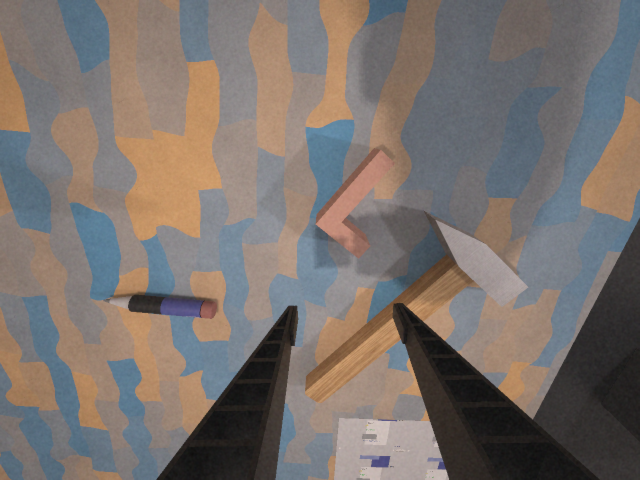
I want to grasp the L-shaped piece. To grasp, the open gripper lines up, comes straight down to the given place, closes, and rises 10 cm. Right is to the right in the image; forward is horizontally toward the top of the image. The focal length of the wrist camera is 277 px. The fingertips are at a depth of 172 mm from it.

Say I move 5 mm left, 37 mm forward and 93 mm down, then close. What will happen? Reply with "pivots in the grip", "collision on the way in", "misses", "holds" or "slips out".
holds

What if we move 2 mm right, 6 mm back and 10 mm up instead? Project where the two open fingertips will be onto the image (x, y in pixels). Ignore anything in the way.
(300, 331) and (399, 328)

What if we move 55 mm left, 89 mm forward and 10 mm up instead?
(175, 167) and (298, 162)

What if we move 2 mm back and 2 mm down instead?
(298, 312) and (391, 310)

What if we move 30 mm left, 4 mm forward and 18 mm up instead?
(241, 325) and (346, 322)
